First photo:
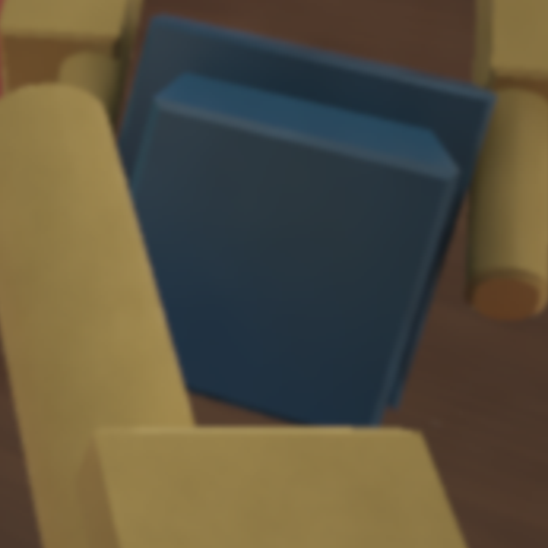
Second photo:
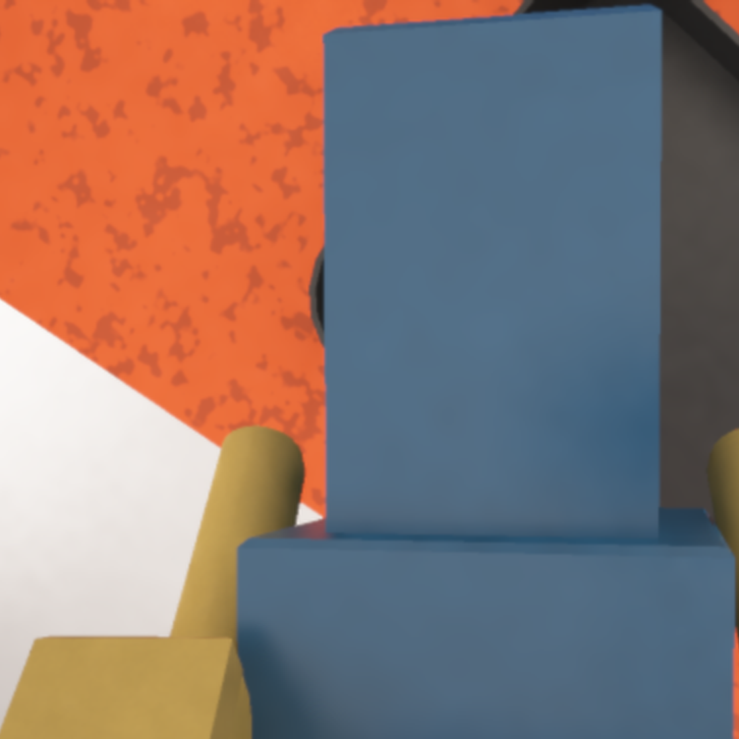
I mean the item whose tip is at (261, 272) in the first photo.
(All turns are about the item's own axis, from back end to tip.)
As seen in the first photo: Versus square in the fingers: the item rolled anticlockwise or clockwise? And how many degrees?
9 degrees clockwise
